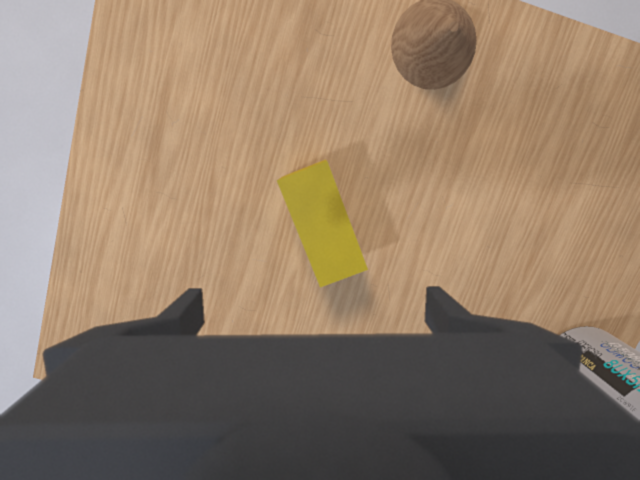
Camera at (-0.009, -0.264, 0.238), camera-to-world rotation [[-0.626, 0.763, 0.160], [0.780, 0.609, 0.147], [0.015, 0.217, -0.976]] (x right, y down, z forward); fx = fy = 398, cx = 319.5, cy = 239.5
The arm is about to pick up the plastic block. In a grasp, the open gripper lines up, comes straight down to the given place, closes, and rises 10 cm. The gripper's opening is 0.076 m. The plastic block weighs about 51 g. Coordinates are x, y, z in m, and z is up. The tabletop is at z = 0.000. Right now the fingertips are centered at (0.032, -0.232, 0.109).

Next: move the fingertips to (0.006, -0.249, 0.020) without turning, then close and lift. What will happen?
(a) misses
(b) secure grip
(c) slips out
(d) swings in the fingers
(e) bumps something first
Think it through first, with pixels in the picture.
Open fingertips: (250, 191) and (390, 190)
Their height above the table: 0.020 m
Way in: clear.
The fingers overlap it by 0.013 m from their tips.
Width at the pads: 0.031 m
Once gripped, the pads press on it about 15° from head-on.
Weight: about 51 g
Center of mass: (322, 220), 0.019 m horizontally from the middle of where it's gripped
The pads can hold that.
Answer: b

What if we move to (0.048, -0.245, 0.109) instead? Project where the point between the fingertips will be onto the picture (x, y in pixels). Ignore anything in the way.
(254, 318)

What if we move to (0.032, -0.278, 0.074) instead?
(228, 208)

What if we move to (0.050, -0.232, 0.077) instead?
(288, 308)

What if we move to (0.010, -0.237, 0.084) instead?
(339, 234)

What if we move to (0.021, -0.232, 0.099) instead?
(333, 273)

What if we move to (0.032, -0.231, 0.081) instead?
(315, 282)

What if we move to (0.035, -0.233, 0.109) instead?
(307, 311)

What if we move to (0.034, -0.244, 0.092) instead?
(286, 274)
